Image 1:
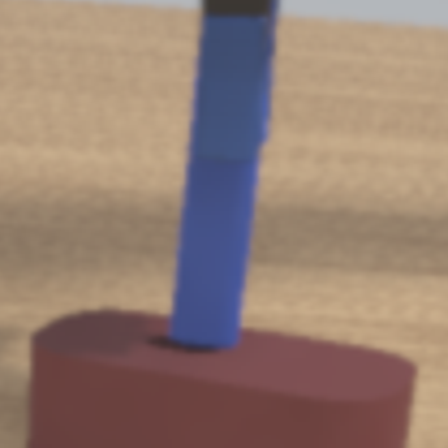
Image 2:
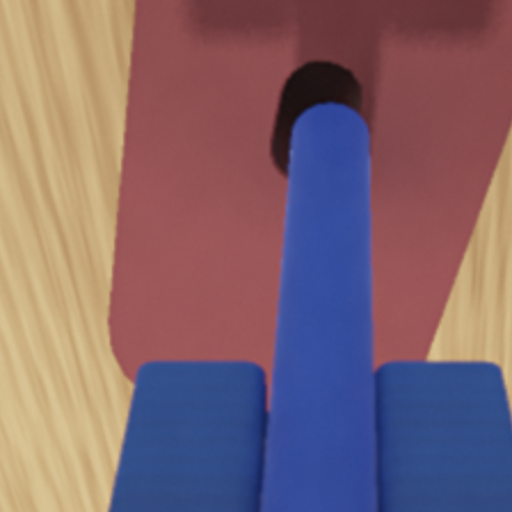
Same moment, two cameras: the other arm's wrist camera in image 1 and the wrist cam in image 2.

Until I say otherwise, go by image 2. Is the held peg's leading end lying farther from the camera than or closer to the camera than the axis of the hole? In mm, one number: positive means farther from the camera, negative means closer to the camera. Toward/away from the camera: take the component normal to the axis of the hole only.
3.1

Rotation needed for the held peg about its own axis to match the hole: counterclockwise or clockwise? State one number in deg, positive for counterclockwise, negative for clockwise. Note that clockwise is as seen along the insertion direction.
-12

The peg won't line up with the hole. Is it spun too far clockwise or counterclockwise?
It's spun 12° too far counterclockwise.

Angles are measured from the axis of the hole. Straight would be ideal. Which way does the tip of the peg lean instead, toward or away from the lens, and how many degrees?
Toward the lens, 2°

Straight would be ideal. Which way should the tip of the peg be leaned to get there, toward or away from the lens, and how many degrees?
Away from the lens, 2°
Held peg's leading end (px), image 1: (203, 343)
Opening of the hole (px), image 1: (183, 345)
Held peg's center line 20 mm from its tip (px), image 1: (216, 226)
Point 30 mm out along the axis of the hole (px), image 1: (197, 165)
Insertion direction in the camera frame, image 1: [-0.06, 0.91, 0.42]
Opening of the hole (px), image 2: (316, 125)
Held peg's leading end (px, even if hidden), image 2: (330, 158)
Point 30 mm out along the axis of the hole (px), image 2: (312, 322)
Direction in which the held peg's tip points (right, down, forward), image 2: [0.02, -0.71, 0.70]
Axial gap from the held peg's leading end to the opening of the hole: 0.3 mm
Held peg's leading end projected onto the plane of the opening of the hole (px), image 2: (330, 156)
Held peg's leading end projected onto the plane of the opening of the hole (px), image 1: (202, 345)

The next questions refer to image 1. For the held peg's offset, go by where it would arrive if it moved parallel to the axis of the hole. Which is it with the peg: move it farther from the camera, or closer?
Move it closer to the camera, 1.0 mm.

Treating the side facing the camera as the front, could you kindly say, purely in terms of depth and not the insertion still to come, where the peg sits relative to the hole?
Behind it
